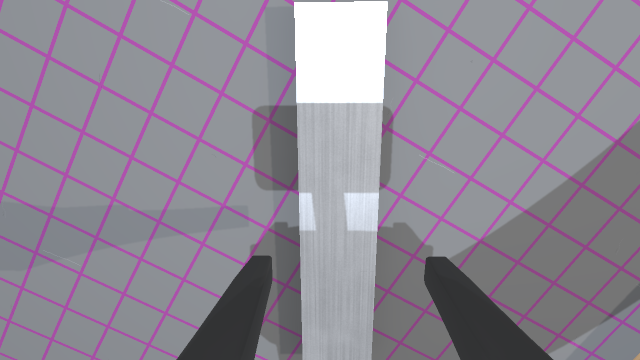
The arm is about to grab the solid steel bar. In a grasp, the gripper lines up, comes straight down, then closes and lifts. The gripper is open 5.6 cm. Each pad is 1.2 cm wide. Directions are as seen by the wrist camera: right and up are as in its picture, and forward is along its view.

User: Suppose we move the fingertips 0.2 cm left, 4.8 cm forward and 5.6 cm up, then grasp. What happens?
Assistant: It swings in the fingers, since they grip too far from its center of mass.
